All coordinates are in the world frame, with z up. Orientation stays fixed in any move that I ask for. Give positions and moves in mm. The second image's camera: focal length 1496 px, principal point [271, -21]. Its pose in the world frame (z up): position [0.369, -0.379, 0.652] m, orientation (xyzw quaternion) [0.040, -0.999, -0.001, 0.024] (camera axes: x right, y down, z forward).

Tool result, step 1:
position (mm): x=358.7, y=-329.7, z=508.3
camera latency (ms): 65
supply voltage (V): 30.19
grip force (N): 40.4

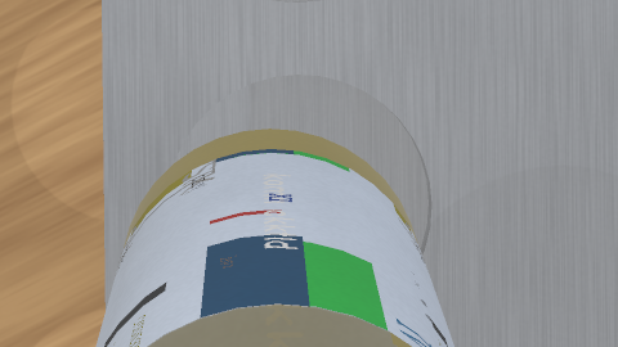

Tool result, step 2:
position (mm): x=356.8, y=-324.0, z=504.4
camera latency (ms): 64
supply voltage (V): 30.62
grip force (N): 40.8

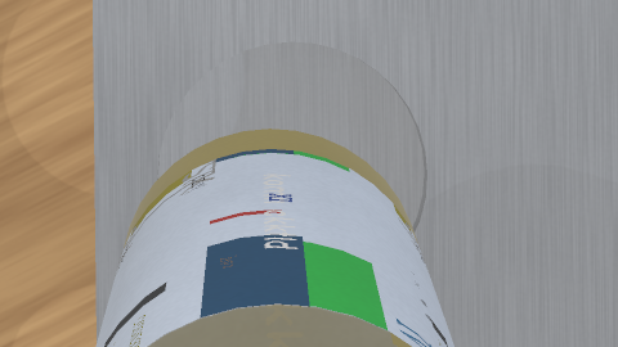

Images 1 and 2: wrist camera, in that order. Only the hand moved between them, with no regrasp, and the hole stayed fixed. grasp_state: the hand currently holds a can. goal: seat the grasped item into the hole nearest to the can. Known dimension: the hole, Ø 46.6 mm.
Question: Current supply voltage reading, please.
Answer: 30.62 V

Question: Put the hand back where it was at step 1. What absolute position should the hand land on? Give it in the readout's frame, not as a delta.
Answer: x=358.7, y=-329.7, z=508.3

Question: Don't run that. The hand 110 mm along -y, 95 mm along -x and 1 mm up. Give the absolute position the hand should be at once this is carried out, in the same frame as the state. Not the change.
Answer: x=261.8, y=-434.0, z=505.4
